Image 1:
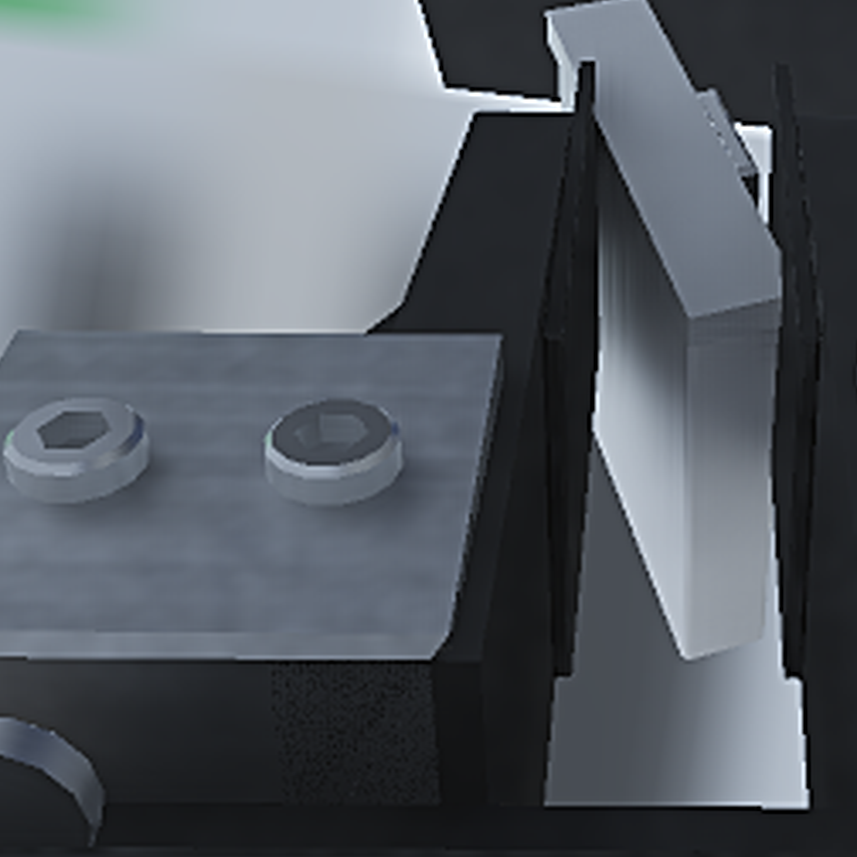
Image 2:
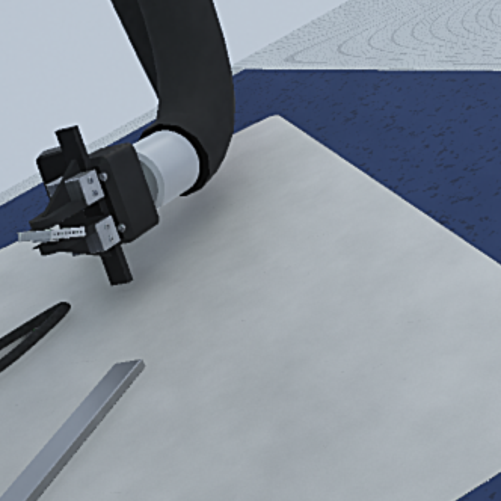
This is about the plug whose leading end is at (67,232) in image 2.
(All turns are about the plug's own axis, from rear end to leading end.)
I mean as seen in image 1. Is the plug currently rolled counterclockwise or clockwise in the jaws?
counterclockwise
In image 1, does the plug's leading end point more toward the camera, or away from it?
away
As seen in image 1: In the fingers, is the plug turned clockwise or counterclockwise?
counterclockwise
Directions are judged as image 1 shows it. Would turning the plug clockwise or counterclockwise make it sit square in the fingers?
clockwise
